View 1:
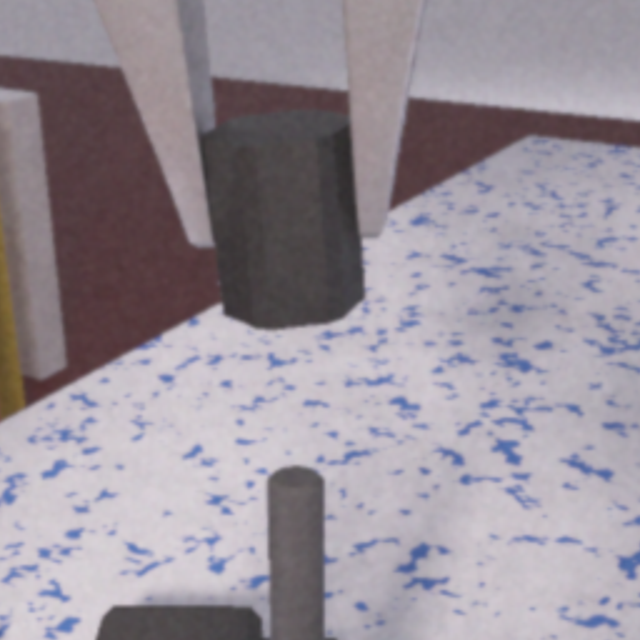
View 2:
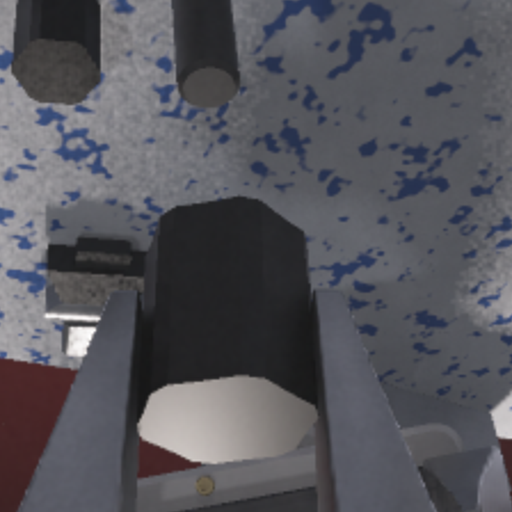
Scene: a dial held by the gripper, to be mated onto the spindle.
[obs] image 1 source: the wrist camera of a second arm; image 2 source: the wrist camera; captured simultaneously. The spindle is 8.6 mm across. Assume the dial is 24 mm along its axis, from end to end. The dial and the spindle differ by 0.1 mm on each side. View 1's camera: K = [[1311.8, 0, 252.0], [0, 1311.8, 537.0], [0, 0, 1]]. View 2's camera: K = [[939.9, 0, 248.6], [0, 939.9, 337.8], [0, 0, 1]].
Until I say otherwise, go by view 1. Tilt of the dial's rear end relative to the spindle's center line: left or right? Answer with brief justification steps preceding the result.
Leading end at (293, 305)
20 mm back along its center line: (281, 156)
If it were straight, that would be at (291, 156)
The difference has a component of 10.7 px left
At about 7.85 px/mm, that's 10.7 / 7.85 = 1.4 mm
Its rear end leans asin(1.4 / 20) = 4° that way, so its leading end points right
=> Left
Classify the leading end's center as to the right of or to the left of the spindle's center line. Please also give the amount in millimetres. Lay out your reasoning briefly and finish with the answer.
Leading end at (293, 305), spindle at (295, 476)
Gap along the axis ≈ 26.6 mm
Pushed straight on, it lands at (296, 480)
Its miss has a component of 1.2 px right
Scale that way ≈ 6.87 px/mm
Offset = 1.2 / 6.87 = 0.2 mm
=> Right, 0.2 mm
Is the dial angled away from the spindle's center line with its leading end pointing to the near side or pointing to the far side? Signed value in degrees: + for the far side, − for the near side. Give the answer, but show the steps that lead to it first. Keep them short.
If it were straight, the dial would be seen about 70° from end-on
It's seen about 71° from end-on
Its rear end leans 71 - 70 = 1° to the far side, so its leading end points to the near side
=> -1
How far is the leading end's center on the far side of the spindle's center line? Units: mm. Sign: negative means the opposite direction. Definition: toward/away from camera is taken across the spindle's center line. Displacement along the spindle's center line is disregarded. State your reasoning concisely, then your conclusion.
View 1: leading end at (293, 305), spindle at (295, 476)
View 2: leading end at (226, 248), spindle at (209, 88)
Let g be the gap along the axis, d the offset away from view 1's camera, and s the offset to the right in view 1
s ≈ 0.2 mm
In view 1 it looks 23.0 mm out along the axis: 0.89 g + 0.46 d = 23.0
In view 2 it looks 18.6 mm out along the axis: 0.66 g - 0.75 d - 0.07 s = 18.6
Solving: g = 26.6 mm, d = -1.4 mm
=> -1.4
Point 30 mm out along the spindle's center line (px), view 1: (292, 278)
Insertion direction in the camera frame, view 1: [0.03, 0.86, 0.50]
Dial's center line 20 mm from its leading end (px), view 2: (226, 393)
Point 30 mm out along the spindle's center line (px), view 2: (225, 264)
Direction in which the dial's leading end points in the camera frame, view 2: [-0.02, -0.83, 0.56]
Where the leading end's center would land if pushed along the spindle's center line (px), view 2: (212, 95)
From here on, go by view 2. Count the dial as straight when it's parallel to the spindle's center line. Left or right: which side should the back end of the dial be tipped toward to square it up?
Right
